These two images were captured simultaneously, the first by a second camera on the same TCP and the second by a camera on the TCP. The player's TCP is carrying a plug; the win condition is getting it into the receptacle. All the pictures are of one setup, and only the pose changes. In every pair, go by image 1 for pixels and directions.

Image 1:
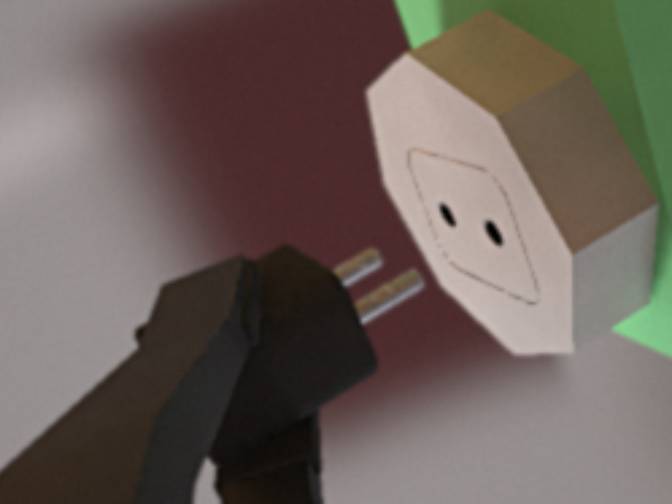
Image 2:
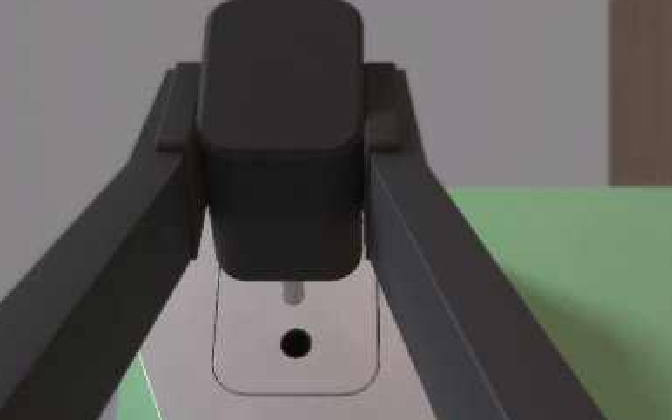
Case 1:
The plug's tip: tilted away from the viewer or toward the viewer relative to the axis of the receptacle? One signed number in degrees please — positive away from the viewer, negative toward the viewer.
0
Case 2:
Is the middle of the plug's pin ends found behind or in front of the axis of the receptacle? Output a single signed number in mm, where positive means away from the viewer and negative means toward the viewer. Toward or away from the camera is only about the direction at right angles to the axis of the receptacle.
0.0
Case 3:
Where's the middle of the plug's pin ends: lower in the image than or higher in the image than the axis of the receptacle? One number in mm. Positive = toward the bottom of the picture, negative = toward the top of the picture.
0.0
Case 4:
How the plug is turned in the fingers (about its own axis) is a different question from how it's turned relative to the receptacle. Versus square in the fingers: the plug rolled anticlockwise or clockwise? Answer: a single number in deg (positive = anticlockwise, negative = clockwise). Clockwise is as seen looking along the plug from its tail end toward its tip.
0
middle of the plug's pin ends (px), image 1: [397, 266]
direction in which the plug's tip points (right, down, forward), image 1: [0.85, -0.50, 0.20]

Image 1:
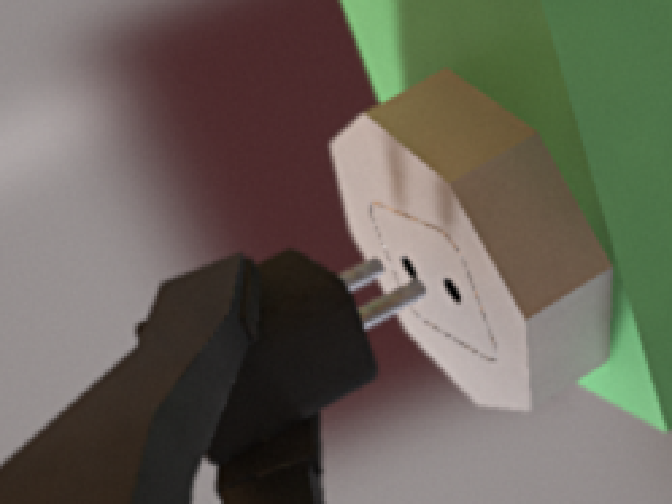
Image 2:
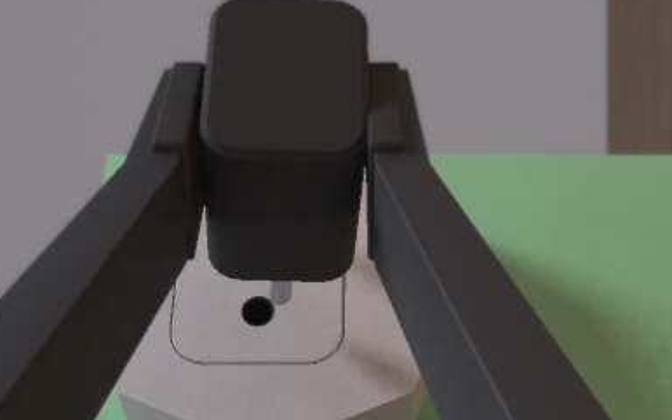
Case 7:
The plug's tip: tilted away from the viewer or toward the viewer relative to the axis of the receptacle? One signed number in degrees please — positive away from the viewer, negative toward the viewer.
2
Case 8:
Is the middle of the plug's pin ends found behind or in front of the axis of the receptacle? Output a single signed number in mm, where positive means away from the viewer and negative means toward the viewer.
-2.0
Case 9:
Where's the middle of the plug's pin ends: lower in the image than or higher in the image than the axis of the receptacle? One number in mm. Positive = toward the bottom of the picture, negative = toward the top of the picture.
-3.9
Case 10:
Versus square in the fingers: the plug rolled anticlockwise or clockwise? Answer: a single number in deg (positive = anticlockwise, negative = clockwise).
0
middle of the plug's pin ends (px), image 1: [400, 275]
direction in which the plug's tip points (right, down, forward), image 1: [0.86, -0.45, 0.23]

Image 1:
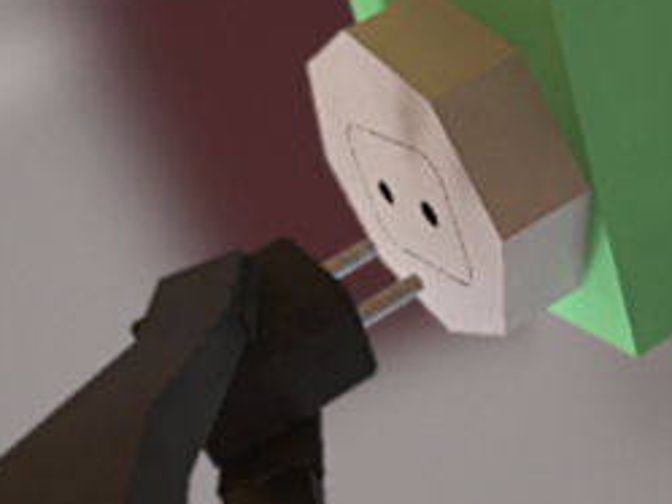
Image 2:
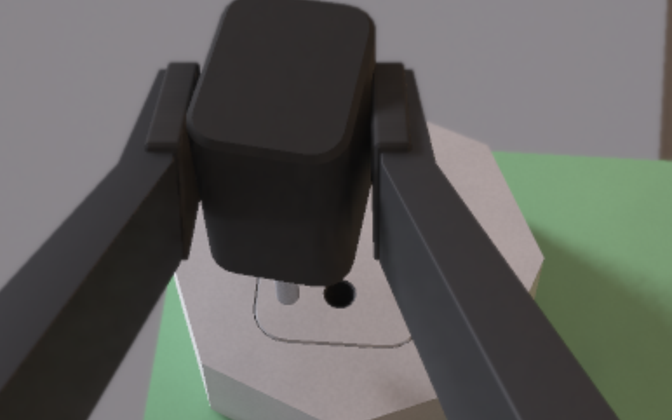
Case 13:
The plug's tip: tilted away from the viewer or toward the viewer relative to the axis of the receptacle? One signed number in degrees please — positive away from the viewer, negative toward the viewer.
0
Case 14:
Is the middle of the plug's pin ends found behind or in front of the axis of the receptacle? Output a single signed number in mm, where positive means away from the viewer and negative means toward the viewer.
-1.8
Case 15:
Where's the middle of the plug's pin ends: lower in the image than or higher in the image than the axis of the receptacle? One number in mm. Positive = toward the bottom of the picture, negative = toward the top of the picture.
10.0
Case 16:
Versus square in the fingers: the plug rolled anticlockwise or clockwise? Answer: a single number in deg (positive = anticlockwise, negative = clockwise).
-11
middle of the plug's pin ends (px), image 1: [395, 262]
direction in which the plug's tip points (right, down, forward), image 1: [0.84, -0.51, 0.19]

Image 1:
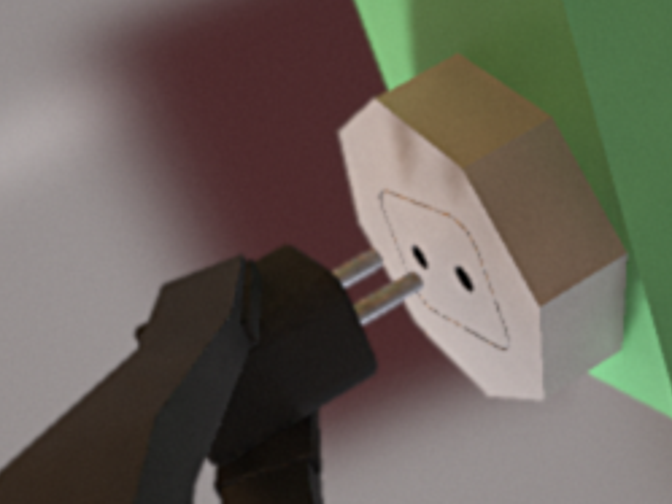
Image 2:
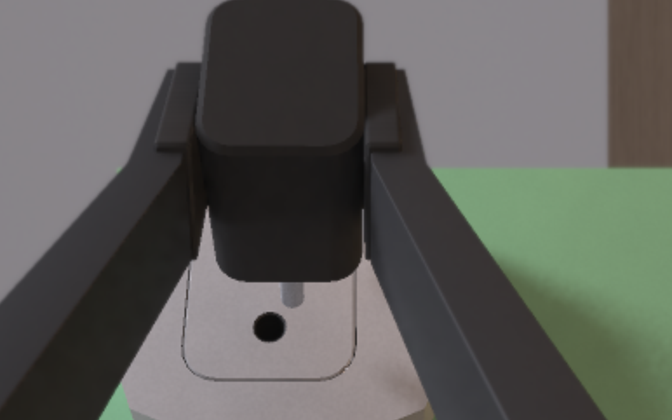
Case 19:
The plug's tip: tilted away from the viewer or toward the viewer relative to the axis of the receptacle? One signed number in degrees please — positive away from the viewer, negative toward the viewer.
-1
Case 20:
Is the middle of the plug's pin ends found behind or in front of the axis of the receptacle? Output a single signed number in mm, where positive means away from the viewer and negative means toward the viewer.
-1.0
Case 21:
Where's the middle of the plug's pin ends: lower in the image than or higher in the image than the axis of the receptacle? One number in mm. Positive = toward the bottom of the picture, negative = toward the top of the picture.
-4.7
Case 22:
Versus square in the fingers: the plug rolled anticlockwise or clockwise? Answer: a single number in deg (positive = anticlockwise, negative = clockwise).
0
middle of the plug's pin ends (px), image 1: [398, 267]
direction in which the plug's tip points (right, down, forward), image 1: [0.85, -0.49, 0.18]

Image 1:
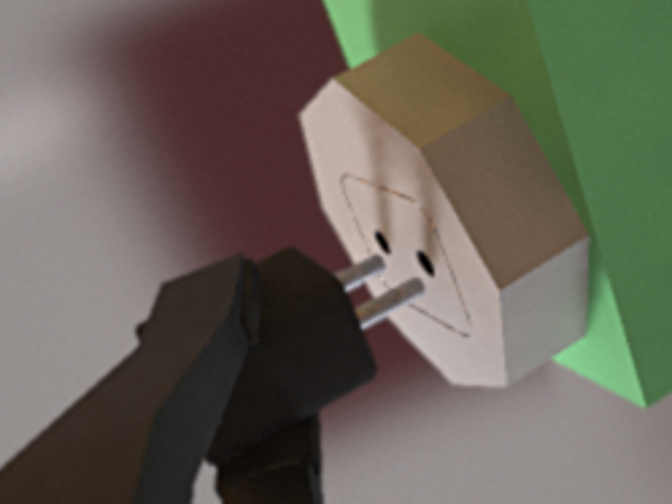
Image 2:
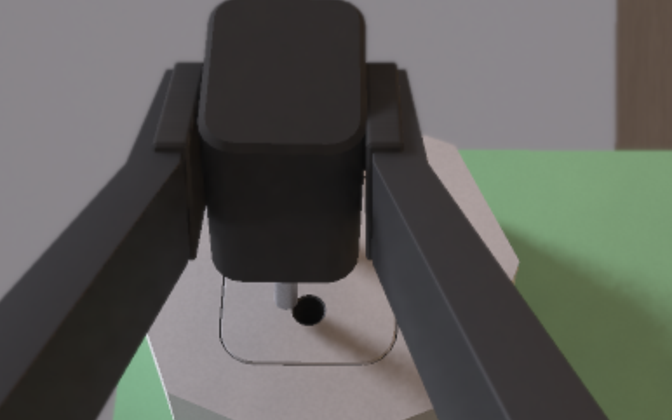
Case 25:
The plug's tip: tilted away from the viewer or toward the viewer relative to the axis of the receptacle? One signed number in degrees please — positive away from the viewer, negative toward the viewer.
-1
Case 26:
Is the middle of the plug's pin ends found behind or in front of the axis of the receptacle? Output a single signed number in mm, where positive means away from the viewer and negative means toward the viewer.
2.5
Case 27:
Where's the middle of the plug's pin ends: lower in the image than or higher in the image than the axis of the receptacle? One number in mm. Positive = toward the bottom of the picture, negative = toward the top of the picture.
3.5
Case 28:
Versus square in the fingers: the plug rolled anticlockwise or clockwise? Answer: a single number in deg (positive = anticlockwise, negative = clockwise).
0
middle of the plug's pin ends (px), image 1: [400, 272]
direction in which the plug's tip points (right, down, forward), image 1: [0.87, -0.46, 0.18]

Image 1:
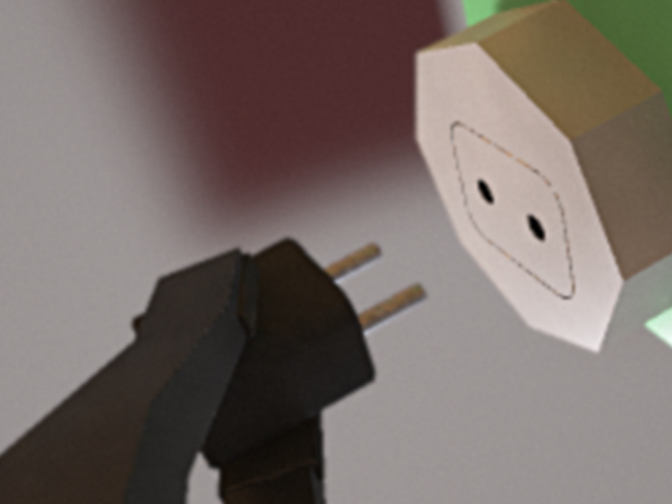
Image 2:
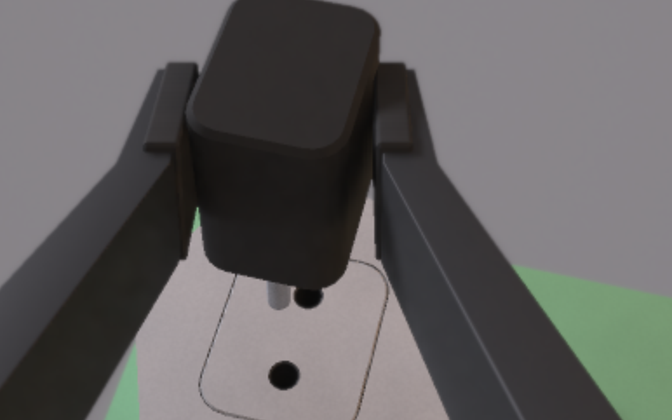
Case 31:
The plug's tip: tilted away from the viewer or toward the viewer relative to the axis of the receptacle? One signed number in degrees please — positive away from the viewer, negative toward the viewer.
0
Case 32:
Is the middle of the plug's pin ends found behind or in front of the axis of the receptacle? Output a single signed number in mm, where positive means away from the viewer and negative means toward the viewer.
0.5
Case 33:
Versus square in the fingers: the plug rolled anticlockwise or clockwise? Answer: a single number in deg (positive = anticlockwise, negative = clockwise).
-14
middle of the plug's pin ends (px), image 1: [400, 269]
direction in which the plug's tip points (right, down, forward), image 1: [0.87, -0.47, 0.17]
